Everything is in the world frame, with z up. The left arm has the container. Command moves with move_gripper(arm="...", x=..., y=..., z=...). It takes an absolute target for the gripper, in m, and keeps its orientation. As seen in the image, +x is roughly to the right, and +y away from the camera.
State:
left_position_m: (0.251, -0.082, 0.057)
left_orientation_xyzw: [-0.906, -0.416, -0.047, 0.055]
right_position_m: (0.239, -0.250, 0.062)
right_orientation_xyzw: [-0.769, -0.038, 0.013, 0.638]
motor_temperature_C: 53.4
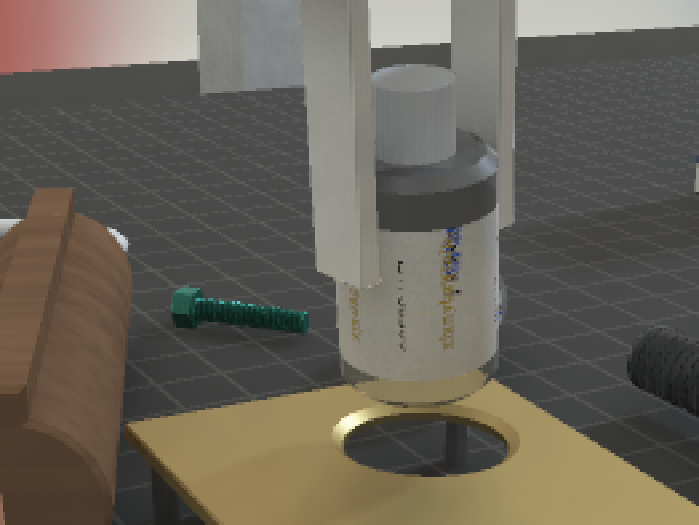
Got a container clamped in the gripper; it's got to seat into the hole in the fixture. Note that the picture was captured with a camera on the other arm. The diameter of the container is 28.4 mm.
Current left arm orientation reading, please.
[-0.906, -0.416, -0.047, 0.055]
